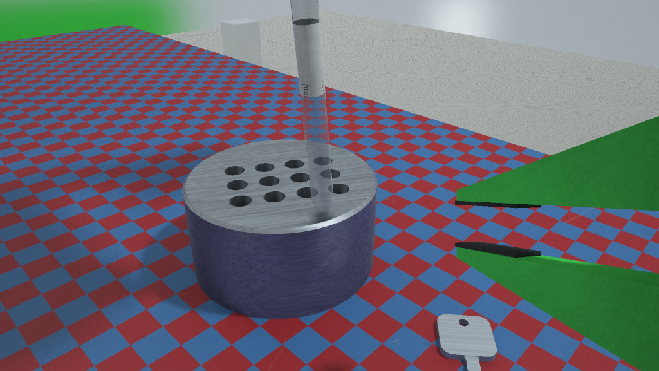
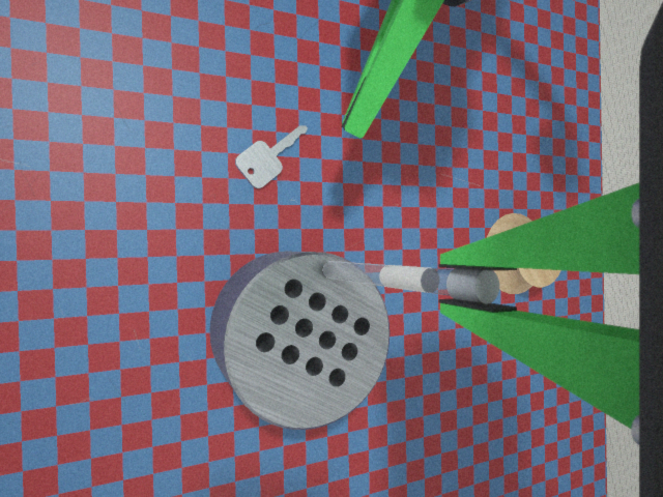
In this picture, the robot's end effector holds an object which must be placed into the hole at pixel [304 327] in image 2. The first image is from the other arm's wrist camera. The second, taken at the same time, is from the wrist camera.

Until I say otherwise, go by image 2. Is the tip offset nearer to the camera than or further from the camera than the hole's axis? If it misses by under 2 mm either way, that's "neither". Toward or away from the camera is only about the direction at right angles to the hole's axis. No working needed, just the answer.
further
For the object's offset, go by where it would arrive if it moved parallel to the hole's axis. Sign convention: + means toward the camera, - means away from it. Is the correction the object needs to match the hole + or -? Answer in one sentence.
The correction is +.
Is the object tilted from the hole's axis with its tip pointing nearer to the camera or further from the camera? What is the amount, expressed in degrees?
nearer, 5°
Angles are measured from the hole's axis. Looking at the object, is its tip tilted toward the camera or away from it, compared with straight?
toward
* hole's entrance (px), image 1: (300, 177)
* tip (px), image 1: (323, 205)
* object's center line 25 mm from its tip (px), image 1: (318, 151)
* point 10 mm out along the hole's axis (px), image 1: (299, 157)
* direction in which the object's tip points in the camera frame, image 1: [0.07, 0.84, 0.53]
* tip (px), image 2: (329, 269)
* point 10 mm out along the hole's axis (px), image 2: (311, 331)
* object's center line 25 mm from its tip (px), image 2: (356, 272)
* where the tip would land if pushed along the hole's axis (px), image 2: (327, 269)
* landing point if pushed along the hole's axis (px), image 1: (323, 211)
